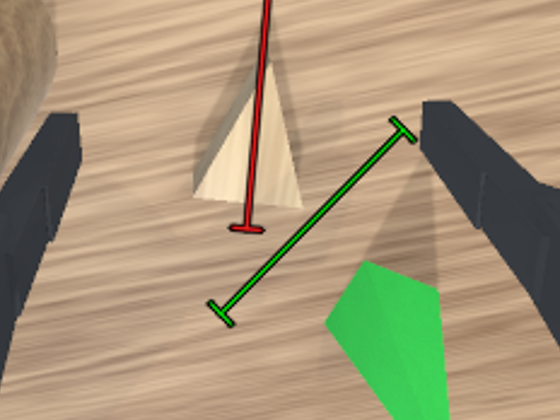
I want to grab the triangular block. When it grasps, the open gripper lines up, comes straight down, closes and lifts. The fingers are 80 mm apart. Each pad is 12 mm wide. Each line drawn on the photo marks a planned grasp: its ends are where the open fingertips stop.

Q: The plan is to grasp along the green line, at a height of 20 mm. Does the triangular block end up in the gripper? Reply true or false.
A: false
